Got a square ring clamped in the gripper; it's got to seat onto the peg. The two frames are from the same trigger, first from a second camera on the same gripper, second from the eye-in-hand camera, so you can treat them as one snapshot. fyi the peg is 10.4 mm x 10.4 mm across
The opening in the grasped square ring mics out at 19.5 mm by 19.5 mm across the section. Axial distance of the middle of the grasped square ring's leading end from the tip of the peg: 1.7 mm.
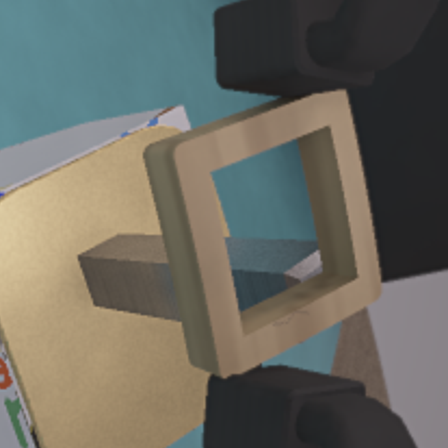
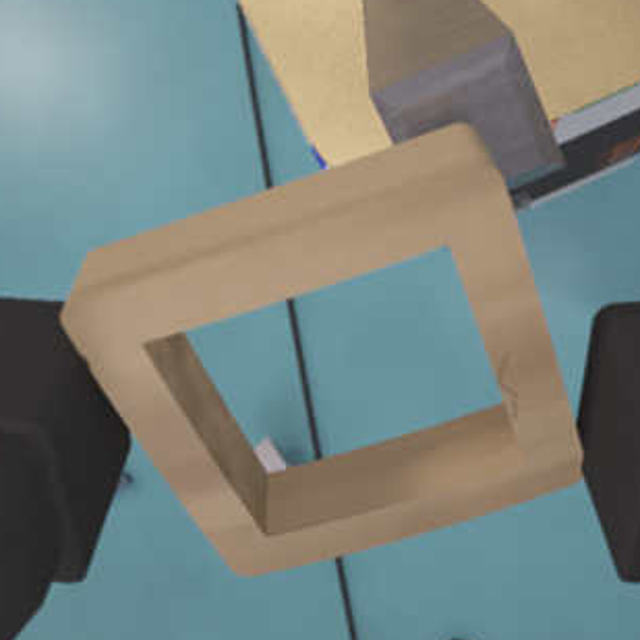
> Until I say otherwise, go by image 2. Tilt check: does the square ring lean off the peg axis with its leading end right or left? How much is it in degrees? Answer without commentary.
3 degrees left

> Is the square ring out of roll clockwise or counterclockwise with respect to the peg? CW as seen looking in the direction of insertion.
Clockwise

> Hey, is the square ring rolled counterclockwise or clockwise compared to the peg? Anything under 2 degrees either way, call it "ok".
Clockwise

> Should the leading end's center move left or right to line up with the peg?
Right

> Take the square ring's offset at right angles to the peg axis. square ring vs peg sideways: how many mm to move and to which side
11.0 mm, right

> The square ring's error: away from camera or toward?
Away from the camera.

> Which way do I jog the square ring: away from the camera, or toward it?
toward

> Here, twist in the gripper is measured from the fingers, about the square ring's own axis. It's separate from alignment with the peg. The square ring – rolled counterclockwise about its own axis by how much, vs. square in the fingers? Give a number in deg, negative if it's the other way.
+20

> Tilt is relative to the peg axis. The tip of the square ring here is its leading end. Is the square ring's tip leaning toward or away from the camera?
It's leaning toward the camera.
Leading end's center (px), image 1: (255, 224)
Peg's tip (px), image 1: (324, 292)
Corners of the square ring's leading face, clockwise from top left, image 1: (139, 147), (308, 86), (347, 289), (189, 370)
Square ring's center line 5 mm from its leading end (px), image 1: (280, 227)
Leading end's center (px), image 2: (341, 350)
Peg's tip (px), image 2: (473, 137)
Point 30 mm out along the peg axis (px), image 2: (595, 418)
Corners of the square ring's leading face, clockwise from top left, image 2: (78, 252), (472, 115), (565, 418), (242, 515)
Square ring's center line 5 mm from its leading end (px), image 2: (344, 394)
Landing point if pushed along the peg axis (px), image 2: (341, 337)
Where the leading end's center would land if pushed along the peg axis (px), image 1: (246, 224)
